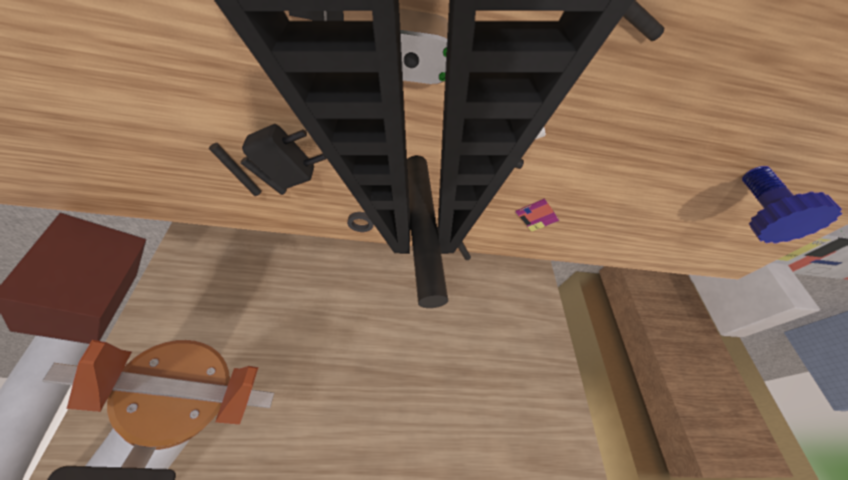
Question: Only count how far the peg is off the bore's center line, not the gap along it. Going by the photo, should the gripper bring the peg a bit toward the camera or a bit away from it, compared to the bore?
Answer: A bit away from the camera, 7.8 mm.
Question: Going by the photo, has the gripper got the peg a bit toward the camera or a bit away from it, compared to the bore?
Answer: A bit toward the camera, 7.8 mm.
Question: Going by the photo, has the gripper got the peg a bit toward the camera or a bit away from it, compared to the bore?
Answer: A bit toward the camera, 7.8 mm.
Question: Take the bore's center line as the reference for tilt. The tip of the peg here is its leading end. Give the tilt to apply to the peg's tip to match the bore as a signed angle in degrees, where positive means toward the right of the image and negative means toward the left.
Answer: +6°
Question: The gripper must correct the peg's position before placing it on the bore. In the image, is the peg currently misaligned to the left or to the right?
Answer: To the right
